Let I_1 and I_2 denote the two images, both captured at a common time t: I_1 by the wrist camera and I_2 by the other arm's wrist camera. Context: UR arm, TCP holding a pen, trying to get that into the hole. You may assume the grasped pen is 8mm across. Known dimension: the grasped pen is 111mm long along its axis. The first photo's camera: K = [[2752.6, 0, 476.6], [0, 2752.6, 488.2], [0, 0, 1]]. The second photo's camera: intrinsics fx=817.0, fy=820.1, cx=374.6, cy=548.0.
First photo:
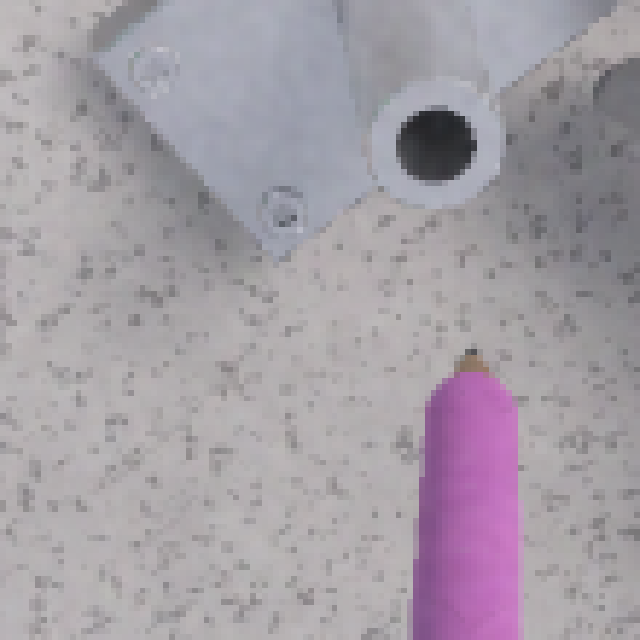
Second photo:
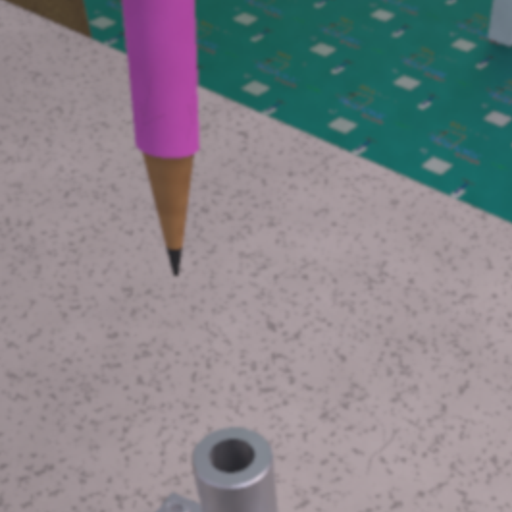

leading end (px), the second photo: x=176, y=275
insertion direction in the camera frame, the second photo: [-0.04, 0.57, 0.82]
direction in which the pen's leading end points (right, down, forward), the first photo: [0.01, -0.37, 0.93]
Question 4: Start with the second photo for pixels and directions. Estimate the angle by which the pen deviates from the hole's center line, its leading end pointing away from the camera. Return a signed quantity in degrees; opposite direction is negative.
-8.4
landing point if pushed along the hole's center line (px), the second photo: x=210, y=460
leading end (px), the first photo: x=472, y=351
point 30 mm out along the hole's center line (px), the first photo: x=467, y=267
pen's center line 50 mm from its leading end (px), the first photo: x=467, y=564
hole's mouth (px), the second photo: x=231, y=455
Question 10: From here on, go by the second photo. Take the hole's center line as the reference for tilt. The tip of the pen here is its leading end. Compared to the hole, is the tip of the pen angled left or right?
Left.
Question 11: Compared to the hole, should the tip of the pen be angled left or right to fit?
Right.
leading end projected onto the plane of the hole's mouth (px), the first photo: x=431, y=181
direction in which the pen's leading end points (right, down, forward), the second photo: [-0.11, 0.70, 0.71]
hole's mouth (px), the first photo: x=435, y=146
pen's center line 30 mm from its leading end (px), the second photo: x=160, y=32
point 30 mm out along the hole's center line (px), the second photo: x=211, y=324
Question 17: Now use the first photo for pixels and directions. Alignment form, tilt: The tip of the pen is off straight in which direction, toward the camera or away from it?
The tip is off straight by 9.4° away from the camera.
